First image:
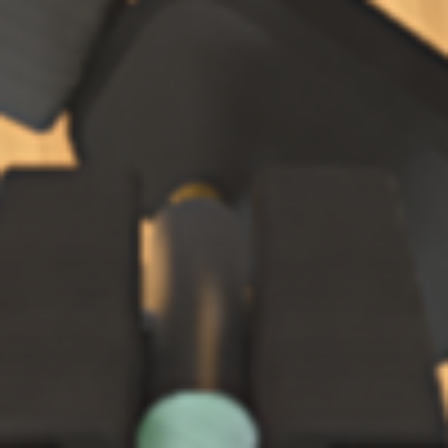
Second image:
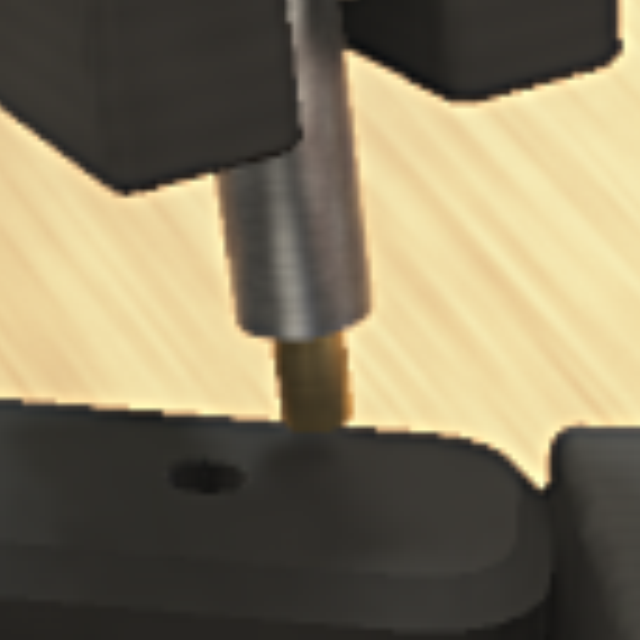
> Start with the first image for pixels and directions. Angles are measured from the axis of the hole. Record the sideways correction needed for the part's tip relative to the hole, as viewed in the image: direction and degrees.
Right, 9°
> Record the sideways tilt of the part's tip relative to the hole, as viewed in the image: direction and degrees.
Left, 9°
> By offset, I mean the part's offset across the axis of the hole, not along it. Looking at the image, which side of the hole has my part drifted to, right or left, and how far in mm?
Left, 6.3 mm
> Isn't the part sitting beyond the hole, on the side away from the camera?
Yes
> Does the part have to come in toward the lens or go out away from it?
in
